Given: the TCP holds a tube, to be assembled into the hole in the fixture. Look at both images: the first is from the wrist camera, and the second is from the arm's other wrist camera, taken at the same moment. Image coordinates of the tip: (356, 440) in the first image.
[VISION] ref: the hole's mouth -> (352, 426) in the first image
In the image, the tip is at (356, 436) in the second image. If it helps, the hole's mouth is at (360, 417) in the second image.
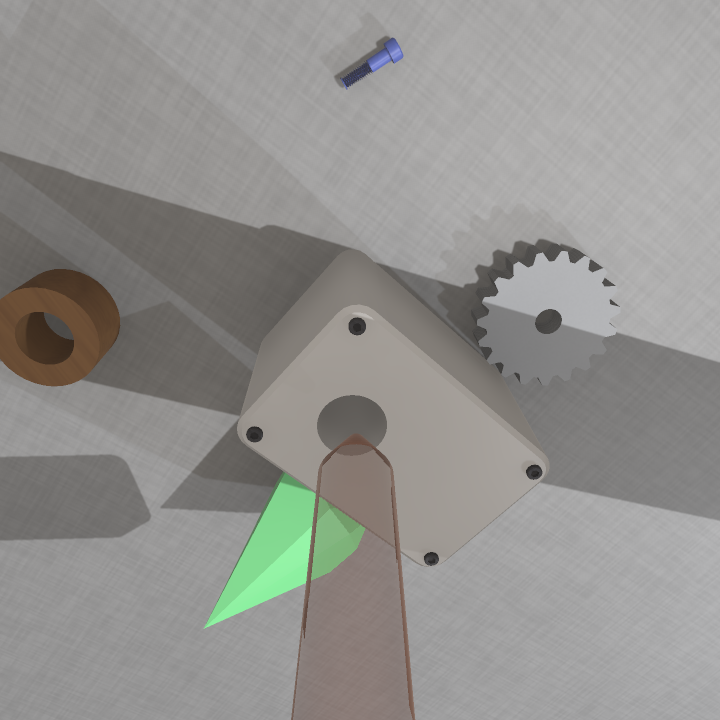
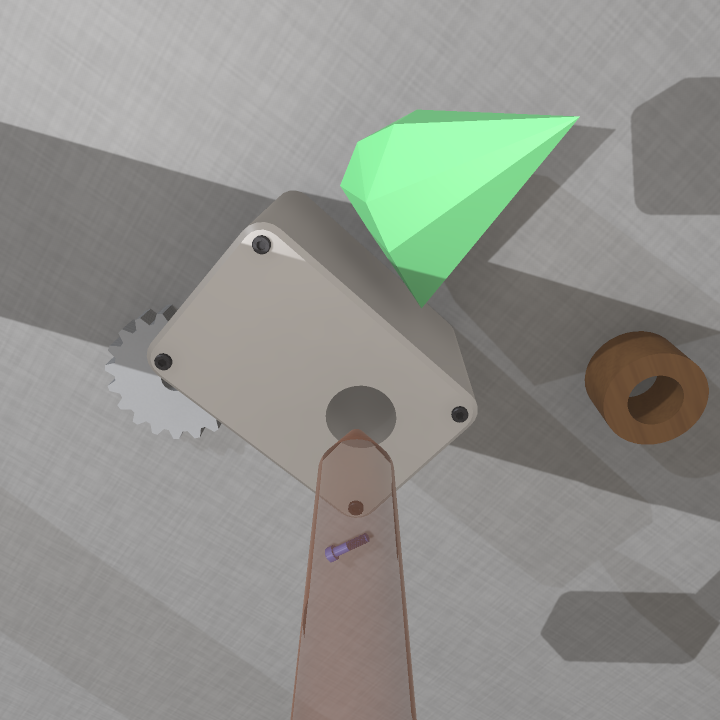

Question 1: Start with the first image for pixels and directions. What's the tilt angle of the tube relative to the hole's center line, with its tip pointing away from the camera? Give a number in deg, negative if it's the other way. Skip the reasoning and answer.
1
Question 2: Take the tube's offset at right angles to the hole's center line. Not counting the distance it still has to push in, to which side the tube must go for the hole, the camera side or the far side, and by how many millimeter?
To the far side, 0.7 mm.
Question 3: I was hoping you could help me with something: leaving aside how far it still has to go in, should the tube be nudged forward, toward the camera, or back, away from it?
back
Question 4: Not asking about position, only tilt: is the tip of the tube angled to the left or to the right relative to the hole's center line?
Right
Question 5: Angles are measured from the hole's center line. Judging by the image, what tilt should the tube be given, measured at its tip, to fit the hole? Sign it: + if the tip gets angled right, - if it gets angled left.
-2°
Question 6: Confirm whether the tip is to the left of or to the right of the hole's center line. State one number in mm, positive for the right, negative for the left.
0.9
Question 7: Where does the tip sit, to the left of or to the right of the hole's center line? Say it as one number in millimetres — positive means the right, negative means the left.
0.9
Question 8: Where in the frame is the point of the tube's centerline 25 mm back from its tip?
(355, 500)
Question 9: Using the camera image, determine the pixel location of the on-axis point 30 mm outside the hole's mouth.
(355, 494)
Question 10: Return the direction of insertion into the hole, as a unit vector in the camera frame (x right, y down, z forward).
[-0.03, -0.42, 0.91]
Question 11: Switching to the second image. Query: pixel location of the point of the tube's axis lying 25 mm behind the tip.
(355, 495)
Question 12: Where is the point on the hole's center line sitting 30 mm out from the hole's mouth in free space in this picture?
(356, 481)
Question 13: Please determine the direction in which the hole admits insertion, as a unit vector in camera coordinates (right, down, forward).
[0.03, -0.39, 0.92]
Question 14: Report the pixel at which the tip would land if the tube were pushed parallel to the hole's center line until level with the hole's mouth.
(357, 420)
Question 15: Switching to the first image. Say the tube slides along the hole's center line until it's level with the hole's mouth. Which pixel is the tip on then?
(355, 423)
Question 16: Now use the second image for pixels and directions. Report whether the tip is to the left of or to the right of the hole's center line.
Left
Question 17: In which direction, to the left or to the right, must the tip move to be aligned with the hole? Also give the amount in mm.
0.8 mm right
